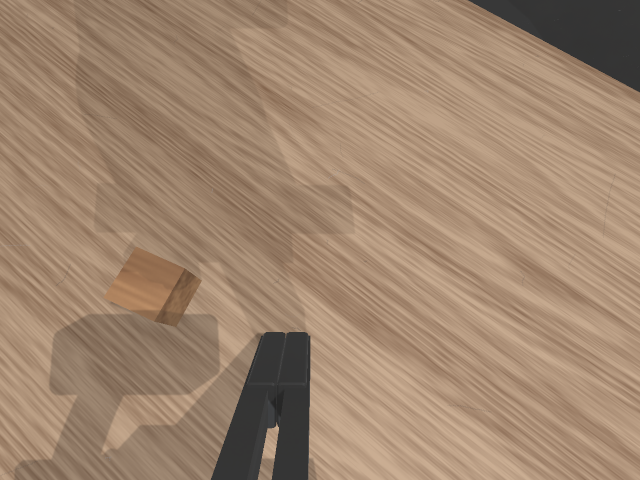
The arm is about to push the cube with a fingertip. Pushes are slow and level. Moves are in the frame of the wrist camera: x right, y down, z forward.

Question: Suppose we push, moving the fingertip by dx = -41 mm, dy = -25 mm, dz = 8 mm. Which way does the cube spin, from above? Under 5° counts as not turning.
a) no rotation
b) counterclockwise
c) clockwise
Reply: b
